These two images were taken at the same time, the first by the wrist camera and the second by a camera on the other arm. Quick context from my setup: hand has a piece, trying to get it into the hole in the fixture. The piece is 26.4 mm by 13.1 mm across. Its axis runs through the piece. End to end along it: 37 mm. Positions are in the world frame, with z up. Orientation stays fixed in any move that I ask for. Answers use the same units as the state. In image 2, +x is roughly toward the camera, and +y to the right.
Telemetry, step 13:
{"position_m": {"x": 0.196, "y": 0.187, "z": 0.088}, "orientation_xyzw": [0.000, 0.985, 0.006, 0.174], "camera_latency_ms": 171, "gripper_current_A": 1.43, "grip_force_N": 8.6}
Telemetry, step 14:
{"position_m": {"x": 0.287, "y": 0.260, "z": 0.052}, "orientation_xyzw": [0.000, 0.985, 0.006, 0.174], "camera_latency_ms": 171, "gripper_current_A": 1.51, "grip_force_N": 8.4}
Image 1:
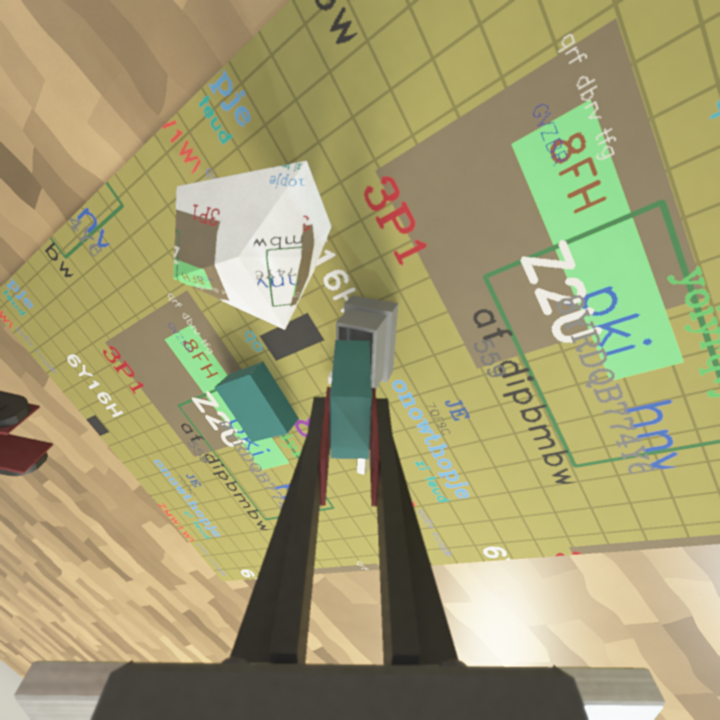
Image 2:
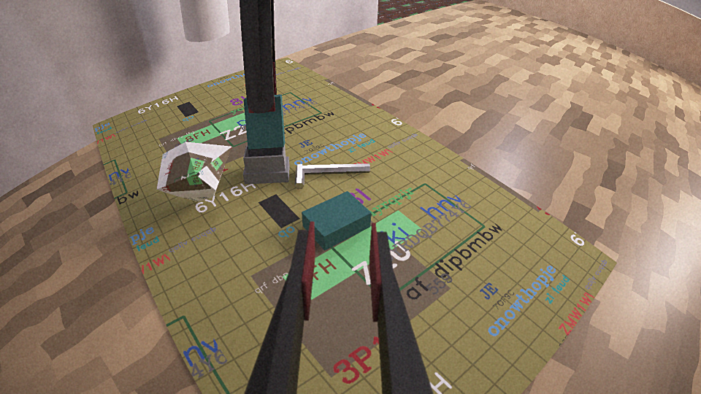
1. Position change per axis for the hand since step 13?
{"x": 0.091, "y": 0.073, "z": -0.036}
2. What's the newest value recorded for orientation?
[0.000, 0.985, 0.006, 0.174]
